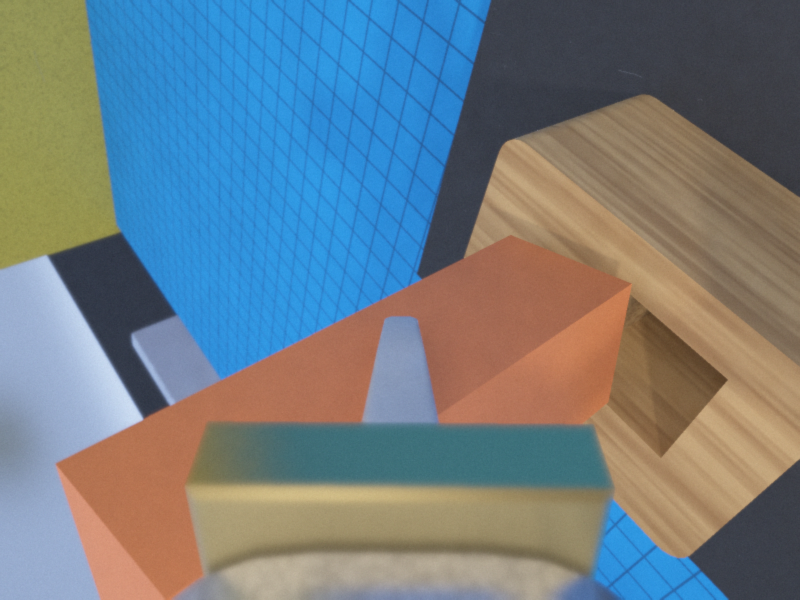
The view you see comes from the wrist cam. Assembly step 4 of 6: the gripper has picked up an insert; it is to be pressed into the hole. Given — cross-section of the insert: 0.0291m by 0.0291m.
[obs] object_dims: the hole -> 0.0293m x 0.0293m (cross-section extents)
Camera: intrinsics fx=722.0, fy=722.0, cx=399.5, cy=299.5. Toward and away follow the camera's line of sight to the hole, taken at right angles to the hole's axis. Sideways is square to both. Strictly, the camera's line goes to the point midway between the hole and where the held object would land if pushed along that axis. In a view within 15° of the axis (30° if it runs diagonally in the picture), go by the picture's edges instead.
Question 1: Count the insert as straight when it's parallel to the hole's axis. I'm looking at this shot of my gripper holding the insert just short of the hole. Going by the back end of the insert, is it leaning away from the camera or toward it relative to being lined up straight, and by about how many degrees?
Toward the camera, 6°
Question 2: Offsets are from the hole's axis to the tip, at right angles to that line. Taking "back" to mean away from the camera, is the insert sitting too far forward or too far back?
too far back
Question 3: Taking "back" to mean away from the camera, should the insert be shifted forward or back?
forward
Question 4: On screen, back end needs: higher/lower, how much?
Higher, 3°
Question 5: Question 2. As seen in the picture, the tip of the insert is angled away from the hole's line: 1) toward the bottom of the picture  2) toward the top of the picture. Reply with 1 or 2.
2
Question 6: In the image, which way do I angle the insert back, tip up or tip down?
Tip down
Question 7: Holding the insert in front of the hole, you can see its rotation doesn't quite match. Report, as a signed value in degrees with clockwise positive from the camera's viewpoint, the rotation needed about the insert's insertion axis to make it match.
+18 degrees
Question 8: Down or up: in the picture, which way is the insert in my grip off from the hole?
up
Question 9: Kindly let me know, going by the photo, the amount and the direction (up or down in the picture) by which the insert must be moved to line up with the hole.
Down, 18 mm
